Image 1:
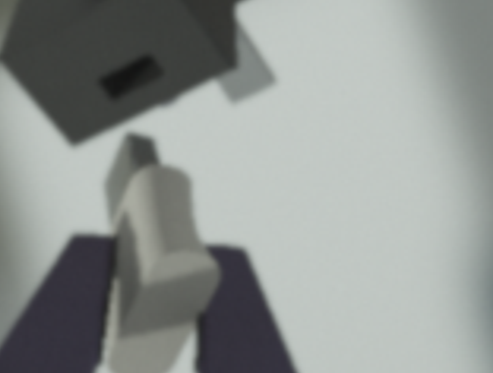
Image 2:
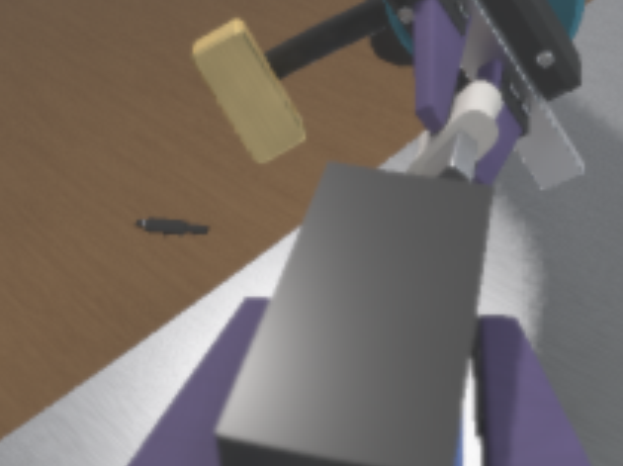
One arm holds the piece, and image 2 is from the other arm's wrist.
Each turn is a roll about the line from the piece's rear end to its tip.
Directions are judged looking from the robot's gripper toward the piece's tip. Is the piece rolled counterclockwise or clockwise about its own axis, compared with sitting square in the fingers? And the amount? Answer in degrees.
Clockwise, 17.0°
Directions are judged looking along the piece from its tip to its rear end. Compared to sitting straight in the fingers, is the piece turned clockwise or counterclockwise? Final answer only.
Counterclockwise
